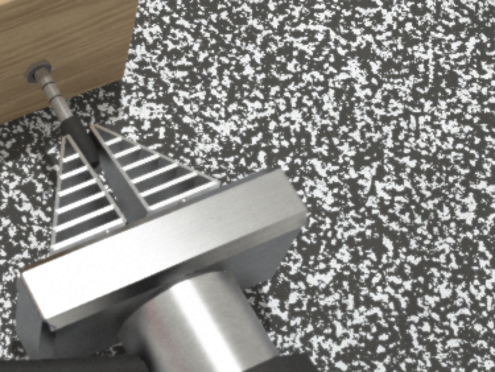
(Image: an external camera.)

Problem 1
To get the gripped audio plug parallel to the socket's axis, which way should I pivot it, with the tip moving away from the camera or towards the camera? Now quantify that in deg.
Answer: 0 degrees
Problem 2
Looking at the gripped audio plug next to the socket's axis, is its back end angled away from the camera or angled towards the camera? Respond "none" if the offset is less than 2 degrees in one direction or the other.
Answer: none
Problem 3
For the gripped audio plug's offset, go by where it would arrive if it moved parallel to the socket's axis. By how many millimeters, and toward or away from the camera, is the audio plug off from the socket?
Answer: 2.1 mm toward the camera.
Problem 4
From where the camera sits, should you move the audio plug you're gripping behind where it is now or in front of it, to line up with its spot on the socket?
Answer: Behind
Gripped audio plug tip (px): x=39, y=71
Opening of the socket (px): x=39, y=73
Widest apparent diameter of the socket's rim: 15 px
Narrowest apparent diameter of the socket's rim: 8 px
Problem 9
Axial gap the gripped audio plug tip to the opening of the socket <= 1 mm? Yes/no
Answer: Yes
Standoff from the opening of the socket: 0.02 cm
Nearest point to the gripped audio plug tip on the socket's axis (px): x=39, y=74
